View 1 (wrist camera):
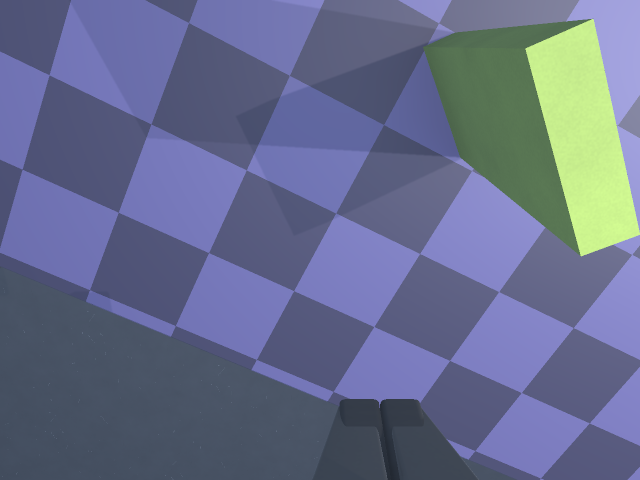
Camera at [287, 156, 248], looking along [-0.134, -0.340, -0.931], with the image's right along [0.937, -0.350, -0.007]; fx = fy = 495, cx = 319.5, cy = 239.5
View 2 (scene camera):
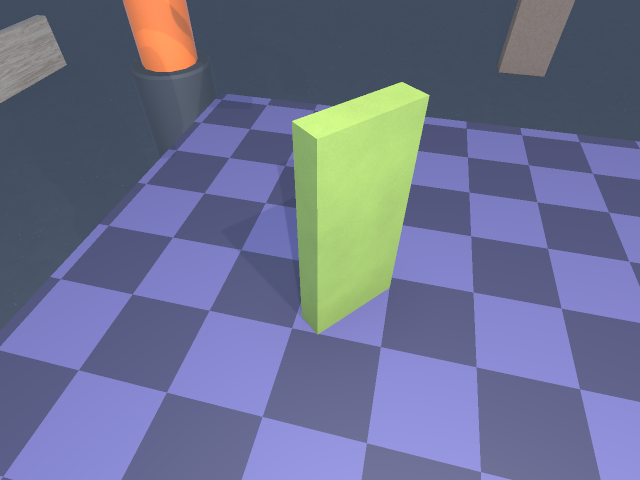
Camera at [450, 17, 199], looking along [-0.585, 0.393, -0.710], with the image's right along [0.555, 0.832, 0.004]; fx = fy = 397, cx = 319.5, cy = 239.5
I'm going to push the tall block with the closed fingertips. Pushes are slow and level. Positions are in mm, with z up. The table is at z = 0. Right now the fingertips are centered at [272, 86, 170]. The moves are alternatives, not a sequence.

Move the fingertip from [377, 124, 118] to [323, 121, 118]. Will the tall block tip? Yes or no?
Yes

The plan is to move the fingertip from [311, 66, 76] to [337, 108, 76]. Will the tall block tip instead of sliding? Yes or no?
Yes

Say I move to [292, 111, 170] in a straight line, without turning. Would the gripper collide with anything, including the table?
No

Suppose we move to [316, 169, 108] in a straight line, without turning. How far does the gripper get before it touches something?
All the way
